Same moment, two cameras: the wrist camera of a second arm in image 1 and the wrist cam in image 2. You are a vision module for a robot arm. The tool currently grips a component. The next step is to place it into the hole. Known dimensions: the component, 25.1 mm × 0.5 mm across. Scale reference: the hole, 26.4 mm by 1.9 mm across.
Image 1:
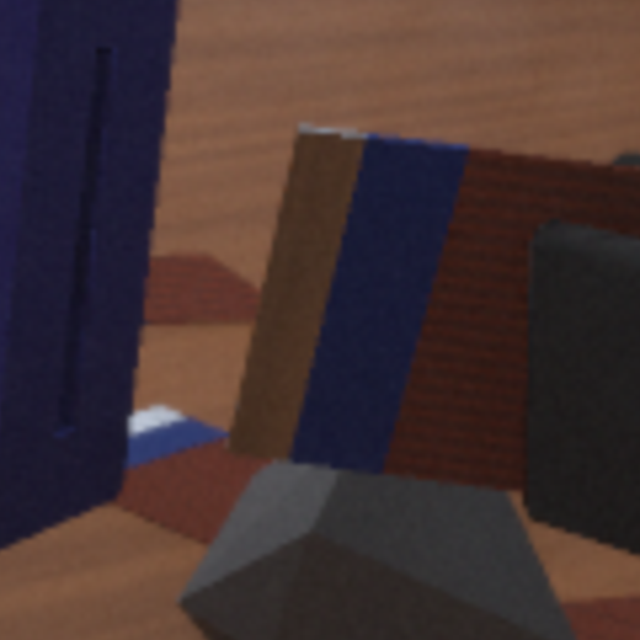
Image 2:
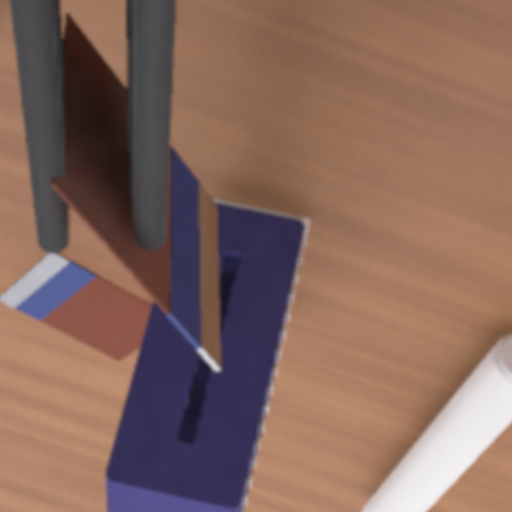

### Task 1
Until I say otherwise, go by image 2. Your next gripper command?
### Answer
Swing the component's back end 34° to the right and 8° toward the viewer, pivoting on its leading end. Twist it 16° clockwise, as seen from its back end. Then push it straight in.
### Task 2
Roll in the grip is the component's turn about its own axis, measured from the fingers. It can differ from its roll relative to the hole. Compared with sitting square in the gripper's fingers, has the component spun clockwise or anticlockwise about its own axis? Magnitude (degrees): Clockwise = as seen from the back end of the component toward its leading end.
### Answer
4° clockwise
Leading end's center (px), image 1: (260, 296)
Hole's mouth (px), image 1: (86, 245)
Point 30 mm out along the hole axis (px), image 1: (510, 367)
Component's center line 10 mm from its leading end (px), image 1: (423, 317)
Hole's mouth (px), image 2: (209, 344)
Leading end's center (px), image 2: (216, 283)
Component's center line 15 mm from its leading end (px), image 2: (143, 194)
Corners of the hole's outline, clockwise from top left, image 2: (225, 252), (240, 255), (192, 442), (177, 439)
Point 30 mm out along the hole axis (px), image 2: (227, 190)
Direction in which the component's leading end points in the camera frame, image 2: [0.53, 0.48, 0.69]
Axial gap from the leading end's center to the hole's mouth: 13 mm
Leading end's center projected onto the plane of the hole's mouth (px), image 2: (209, 343)
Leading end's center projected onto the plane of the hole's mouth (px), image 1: (86, 245)
